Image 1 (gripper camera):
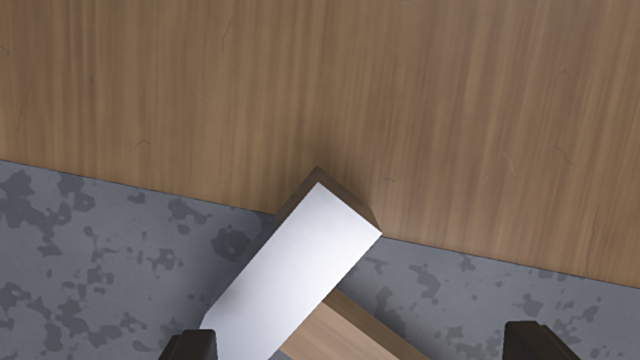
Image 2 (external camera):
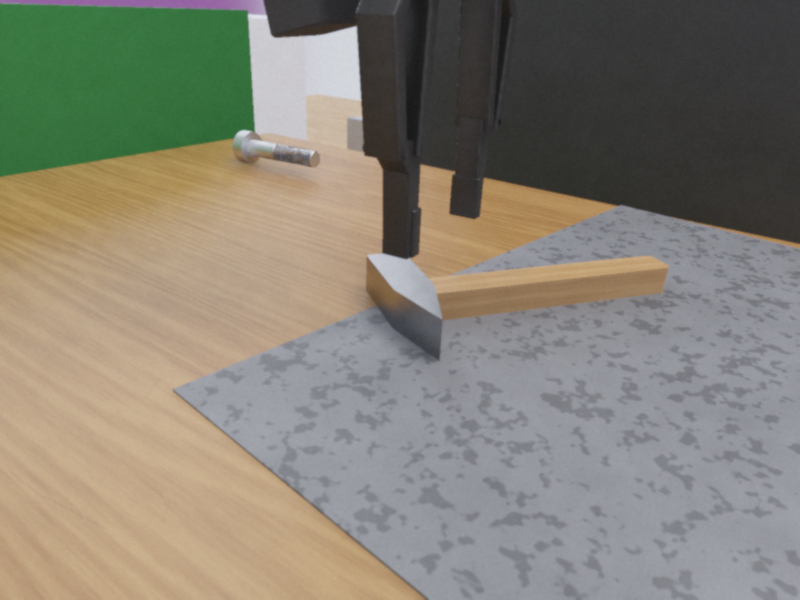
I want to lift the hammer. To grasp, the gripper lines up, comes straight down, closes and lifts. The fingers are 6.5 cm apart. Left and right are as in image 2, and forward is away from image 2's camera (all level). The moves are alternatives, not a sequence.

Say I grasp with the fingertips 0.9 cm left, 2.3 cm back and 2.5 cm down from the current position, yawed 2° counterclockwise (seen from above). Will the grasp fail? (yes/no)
no

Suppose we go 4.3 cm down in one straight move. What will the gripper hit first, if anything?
The hammer

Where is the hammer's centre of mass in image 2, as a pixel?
(420, 294)
